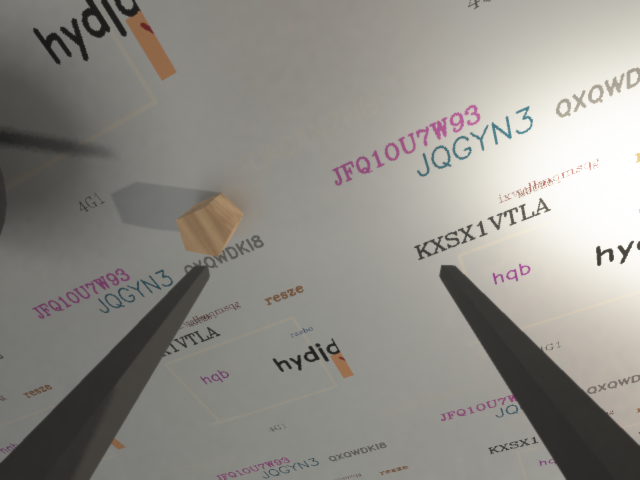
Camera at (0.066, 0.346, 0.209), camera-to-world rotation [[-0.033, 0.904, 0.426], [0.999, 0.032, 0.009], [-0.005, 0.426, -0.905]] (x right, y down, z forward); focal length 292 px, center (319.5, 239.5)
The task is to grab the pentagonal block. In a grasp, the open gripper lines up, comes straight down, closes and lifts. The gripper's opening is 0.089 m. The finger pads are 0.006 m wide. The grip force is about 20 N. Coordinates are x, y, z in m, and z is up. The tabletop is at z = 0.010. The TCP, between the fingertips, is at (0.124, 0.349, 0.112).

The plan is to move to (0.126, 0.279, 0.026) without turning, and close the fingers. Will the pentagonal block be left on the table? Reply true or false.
true
